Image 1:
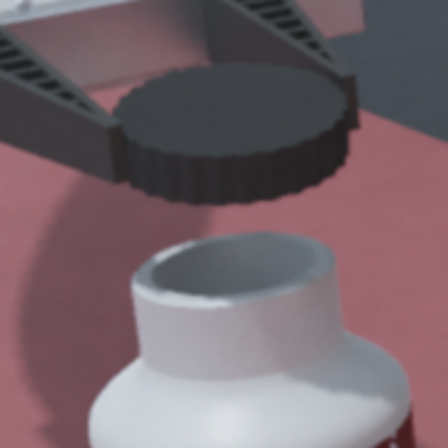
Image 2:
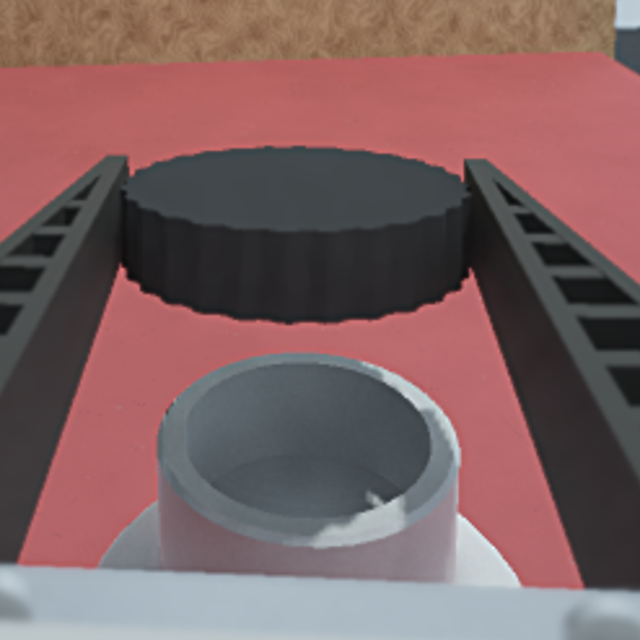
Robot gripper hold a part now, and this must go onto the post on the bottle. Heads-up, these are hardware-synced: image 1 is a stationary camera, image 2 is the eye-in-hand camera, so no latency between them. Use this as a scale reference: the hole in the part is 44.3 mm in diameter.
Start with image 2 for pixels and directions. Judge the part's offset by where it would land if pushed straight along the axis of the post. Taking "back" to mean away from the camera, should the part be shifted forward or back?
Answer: forward

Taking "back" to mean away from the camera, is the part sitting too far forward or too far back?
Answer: too far back

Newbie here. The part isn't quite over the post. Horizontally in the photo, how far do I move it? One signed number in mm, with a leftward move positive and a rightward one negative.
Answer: -1.7 mm

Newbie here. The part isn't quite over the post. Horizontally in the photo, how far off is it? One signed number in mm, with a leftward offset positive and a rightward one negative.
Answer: +1.7 mm

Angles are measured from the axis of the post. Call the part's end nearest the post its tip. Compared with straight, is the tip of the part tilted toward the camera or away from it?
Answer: The tip is tilted 8° toward the camera.

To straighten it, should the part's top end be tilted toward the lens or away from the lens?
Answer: Toward the lens, 8 degrees.
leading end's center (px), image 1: (233, 155)
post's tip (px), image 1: (234, 265)
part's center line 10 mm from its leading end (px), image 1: (230, 112)
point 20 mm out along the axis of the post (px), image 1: (223, 176)
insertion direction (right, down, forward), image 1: [0.06, 0.95, 0.29]
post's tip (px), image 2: (306, 431)
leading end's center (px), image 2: (294, 258)
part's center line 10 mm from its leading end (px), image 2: (293, 189)
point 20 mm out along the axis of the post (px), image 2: (306, 303)
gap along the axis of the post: 0.0252 m
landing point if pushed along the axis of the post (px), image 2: (294, 417)
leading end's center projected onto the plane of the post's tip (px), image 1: (246, 267)

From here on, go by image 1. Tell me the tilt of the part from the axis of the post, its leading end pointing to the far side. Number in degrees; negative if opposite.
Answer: +8

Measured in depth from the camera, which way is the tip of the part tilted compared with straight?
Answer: Away from the camera

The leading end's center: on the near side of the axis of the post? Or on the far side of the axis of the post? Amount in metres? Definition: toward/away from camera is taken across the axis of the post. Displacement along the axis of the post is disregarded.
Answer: 0.0023 m to the near side
